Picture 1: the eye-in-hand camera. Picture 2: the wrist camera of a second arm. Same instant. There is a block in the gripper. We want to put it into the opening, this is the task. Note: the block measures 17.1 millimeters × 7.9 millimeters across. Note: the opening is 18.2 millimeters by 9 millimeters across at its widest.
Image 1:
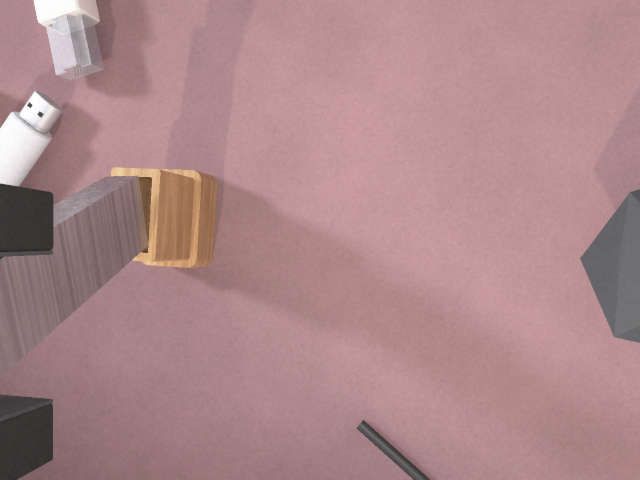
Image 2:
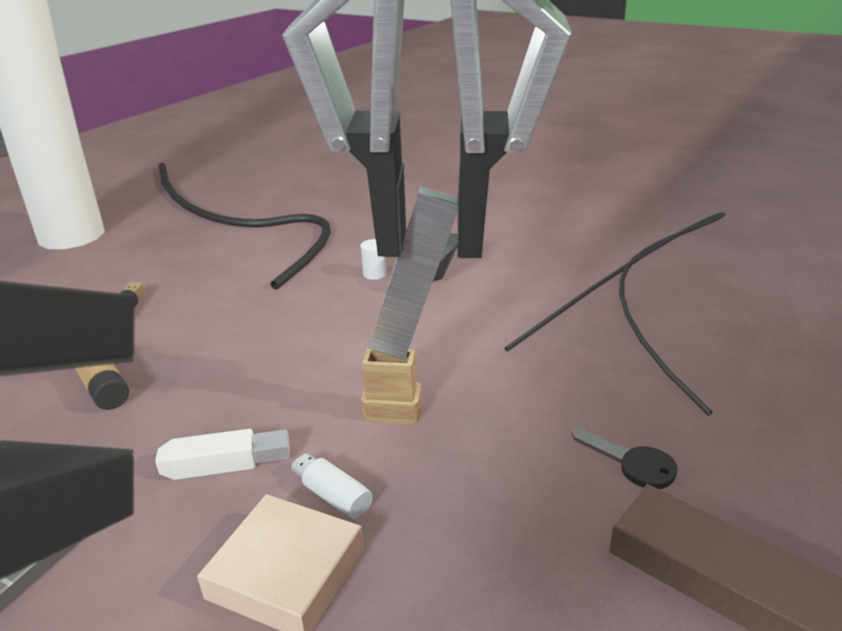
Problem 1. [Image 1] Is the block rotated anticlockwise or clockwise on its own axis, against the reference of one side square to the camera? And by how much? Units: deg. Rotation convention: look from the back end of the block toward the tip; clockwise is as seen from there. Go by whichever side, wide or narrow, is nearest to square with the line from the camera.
Clockwise, 32 degrees

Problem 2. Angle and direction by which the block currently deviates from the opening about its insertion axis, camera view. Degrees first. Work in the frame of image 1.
3° counterclockwise

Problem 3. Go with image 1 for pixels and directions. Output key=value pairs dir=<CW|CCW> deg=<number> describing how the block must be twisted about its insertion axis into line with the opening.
dir=CW deg=3

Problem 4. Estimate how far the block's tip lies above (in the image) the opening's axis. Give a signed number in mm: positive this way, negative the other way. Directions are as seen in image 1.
1

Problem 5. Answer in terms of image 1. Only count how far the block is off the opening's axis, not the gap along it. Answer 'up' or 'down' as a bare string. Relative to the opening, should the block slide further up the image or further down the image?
down

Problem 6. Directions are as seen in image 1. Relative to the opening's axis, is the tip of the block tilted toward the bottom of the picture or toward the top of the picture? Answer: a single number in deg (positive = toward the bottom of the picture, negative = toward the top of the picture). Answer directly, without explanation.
-19

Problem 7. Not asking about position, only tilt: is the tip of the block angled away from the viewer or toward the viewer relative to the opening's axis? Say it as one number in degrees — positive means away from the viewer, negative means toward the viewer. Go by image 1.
7

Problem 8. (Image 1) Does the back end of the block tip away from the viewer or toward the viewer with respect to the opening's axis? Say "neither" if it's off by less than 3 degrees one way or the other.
Toward
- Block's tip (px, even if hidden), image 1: (128, 210)
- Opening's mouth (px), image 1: (133, 214)
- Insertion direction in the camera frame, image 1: [0.22, 0.01, 0.97]
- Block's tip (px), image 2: (387, 350)
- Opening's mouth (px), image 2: (388, 356)
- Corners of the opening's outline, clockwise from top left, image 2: (370, 350), (410, 351), (407, 363), (367, 361)
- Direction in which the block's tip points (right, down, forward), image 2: [-0.30, 0.85, 0.44]
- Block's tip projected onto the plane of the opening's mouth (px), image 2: (387, 356)
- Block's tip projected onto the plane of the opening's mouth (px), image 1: (134, 211)

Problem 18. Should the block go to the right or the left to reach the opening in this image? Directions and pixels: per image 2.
The right

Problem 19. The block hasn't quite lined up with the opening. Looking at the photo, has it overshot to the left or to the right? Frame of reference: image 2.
It has overshot to the left.

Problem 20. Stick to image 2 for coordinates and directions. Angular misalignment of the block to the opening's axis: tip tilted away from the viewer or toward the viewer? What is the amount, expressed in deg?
Toward, 2 degrees

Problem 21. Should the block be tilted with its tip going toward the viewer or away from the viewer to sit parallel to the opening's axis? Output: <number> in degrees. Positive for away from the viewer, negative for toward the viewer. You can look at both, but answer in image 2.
2
